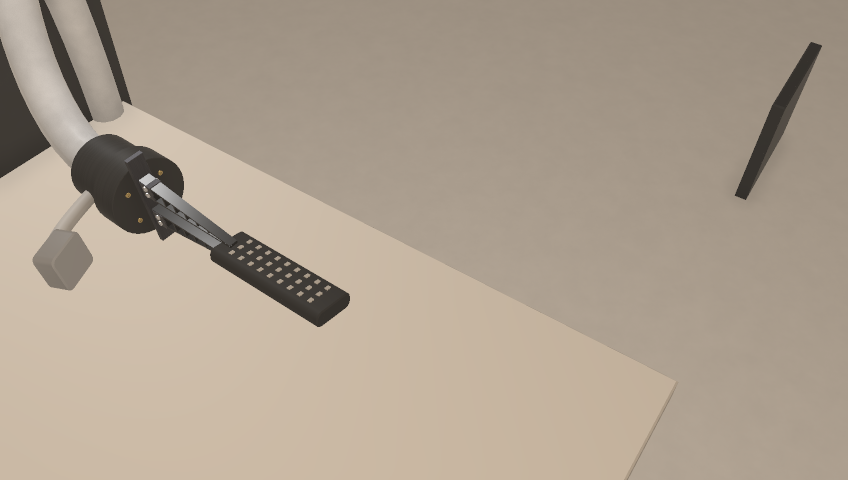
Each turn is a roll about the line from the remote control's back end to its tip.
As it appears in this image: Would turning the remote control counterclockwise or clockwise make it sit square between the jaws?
counterclockwise
